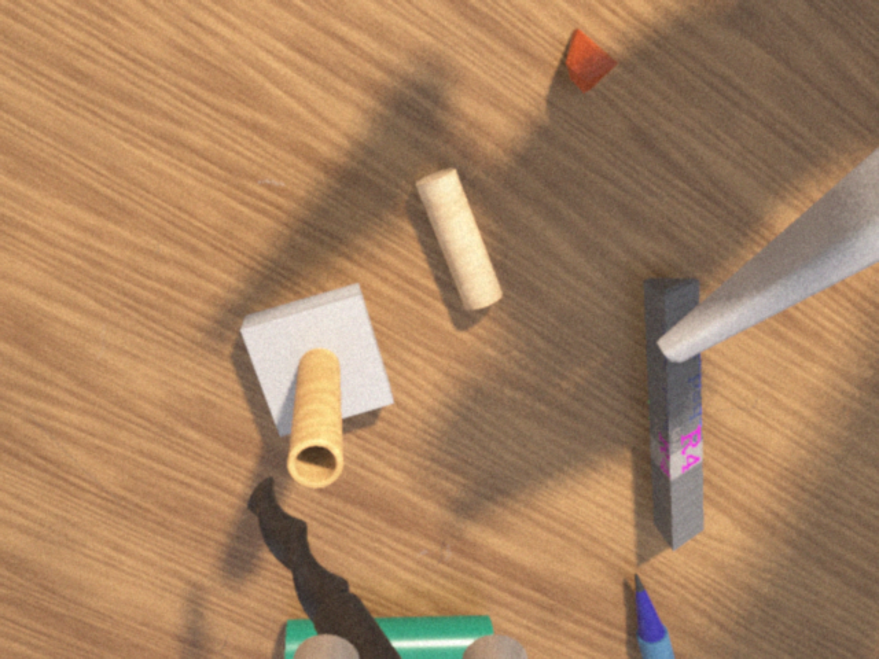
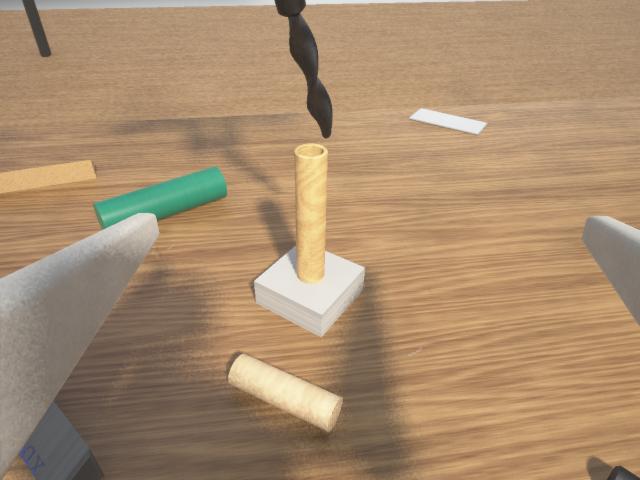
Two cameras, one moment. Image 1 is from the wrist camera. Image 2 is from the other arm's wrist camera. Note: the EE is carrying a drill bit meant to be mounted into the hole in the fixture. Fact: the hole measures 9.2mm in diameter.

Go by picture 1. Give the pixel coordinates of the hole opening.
(315, 465)
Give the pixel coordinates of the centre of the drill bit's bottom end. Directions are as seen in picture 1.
(261, 493)
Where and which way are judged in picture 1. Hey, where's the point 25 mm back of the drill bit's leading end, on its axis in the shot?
(296, 549)
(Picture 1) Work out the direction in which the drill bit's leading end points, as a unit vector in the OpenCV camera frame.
[-0.47, -0.26, 0.85]
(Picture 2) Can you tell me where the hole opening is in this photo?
(310, 150)
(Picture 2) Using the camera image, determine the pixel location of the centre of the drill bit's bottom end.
(326, 131)
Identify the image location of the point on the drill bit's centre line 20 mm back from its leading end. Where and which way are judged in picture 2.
(313, 86)
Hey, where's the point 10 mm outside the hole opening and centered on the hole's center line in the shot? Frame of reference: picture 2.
(311, 124)
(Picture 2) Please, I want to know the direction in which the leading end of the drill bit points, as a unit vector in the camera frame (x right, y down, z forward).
[0.24, 0.60, 0.77]
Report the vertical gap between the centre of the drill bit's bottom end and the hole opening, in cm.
0.24
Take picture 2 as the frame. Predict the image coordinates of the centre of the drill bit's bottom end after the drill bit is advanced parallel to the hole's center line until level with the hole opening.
(326, 136)
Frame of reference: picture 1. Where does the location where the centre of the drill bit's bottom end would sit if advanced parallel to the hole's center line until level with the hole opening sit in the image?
(261, 488)
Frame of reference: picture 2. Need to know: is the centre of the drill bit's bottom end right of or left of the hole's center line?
right
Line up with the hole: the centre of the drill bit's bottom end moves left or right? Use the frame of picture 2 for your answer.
left
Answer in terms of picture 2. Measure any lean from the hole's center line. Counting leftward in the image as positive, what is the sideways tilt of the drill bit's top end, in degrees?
14°
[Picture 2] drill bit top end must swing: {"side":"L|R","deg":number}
{"side":"R","deg":14}
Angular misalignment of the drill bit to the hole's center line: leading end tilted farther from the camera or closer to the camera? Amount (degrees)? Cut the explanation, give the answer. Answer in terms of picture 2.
15° farther
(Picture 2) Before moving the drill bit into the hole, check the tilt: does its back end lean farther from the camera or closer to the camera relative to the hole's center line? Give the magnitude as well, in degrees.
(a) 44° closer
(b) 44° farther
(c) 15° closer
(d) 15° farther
c
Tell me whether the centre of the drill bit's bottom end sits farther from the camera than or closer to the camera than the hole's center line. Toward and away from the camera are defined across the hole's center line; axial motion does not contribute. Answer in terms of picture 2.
farther
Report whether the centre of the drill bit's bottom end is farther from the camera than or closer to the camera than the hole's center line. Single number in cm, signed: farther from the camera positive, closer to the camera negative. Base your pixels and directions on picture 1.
0.67
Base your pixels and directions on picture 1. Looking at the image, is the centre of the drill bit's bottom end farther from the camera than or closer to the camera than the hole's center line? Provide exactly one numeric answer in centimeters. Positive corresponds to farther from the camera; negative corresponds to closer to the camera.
0.67
